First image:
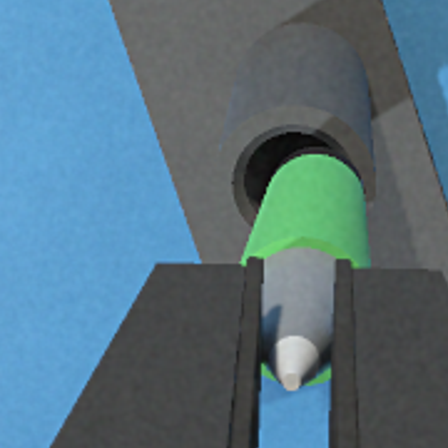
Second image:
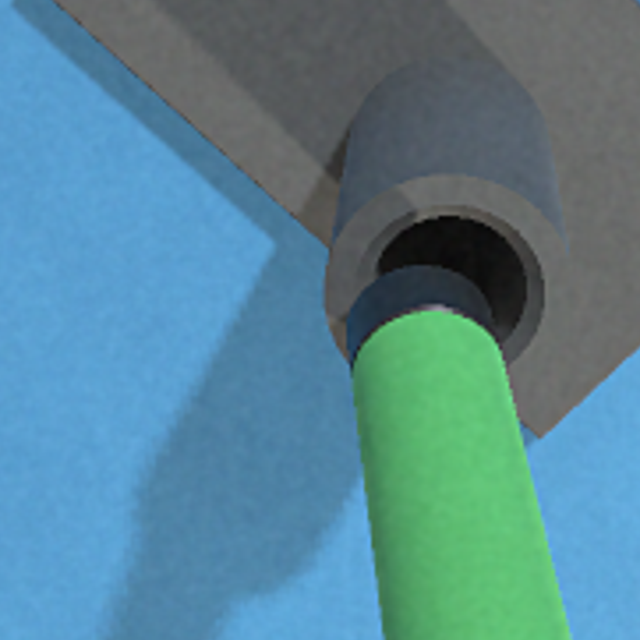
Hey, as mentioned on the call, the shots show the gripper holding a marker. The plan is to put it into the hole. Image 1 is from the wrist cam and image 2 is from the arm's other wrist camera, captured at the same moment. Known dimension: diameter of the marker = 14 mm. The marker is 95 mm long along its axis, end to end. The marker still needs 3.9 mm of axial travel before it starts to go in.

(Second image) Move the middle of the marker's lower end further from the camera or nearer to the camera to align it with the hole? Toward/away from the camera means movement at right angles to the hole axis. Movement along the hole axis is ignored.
nearer

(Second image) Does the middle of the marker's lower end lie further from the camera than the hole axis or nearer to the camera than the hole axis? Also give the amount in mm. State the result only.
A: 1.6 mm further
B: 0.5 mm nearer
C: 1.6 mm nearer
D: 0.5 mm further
A

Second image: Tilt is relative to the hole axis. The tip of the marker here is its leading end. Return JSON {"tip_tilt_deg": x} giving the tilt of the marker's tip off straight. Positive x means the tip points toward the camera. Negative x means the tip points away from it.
{"tip_tilt_deg": 10}
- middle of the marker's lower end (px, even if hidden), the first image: (316, 194)
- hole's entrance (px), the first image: (294, 184)
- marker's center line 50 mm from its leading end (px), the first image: (307, 264)
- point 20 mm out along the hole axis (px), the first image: (290, 237)
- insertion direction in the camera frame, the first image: [0.00, -0.16, 0.99]
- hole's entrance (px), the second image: (449, 295)
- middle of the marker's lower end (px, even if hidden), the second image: (418, 324)
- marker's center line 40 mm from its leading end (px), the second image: (466, 581)
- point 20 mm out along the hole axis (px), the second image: (449, 371)
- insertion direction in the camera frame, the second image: [-0.07, -0.38, 0.92]
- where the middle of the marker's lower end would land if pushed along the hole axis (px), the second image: (419, 310)
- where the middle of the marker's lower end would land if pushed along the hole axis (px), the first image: (316, 184)
